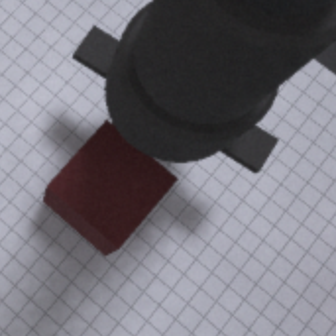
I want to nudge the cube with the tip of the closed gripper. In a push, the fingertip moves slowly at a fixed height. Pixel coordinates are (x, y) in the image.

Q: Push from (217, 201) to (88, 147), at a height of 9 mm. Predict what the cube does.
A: It slides, and turns counterclockwise by about 10° (seen from above).
